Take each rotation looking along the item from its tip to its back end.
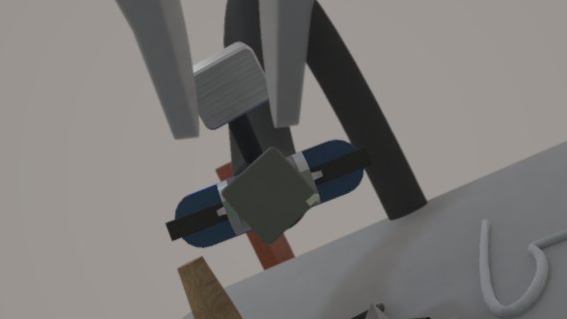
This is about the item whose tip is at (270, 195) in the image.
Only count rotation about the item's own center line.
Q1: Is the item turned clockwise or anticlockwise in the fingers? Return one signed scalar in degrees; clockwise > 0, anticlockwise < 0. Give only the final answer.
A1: -21.1
